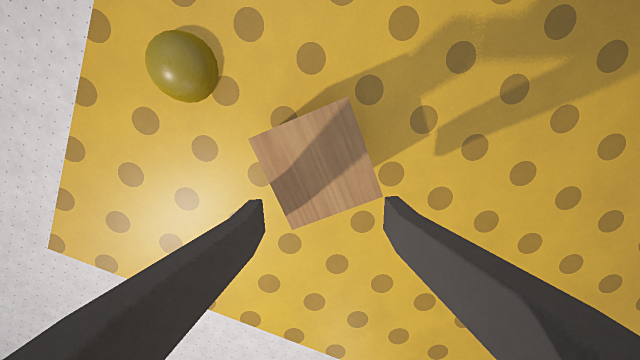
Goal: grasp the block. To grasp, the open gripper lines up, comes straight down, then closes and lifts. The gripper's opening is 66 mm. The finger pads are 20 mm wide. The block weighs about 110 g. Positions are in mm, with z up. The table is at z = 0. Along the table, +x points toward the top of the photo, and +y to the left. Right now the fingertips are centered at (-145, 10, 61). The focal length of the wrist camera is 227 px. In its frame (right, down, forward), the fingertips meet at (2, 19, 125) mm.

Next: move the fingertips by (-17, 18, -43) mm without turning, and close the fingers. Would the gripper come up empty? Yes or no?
Yes

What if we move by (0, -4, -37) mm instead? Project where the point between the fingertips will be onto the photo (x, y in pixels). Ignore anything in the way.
(328, 192)

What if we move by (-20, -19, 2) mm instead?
(356, 249)

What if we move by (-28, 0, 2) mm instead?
(323, 260)

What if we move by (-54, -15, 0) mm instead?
(346, 295)
